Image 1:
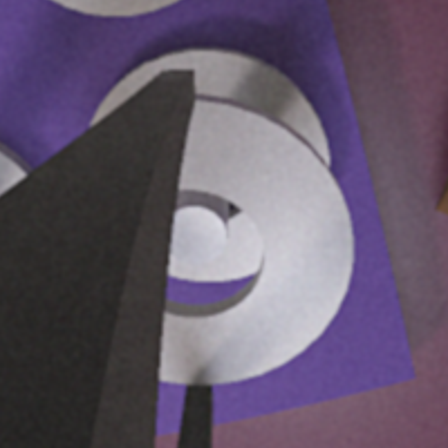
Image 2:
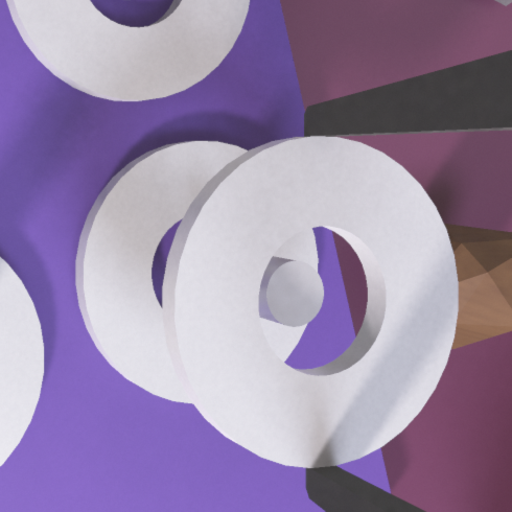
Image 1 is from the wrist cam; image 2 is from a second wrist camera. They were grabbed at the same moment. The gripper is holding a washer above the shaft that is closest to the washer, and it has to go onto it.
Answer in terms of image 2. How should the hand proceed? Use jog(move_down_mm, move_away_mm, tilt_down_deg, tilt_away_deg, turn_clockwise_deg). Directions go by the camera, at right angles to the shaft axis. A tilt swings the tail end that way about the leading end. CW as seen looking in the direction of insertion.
jog(0.0, 0.0, 0, 0, 0)
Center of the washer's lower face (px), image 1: (193, 244)
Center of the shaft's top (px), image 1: (194, 236)
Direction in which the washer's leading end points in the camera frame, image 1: [-0.01, -0.32, 0.95]
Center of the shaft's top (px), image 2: (295, 293)
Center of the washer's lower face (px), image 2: (306, 296)
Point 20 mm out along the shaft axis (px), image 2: (384, 315)
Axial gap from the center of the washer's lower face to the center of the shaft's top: 0.29 cm
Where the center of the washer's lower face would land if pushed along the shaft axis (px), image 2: (295, 293)
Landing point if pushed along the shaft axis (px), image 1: (194, 236)
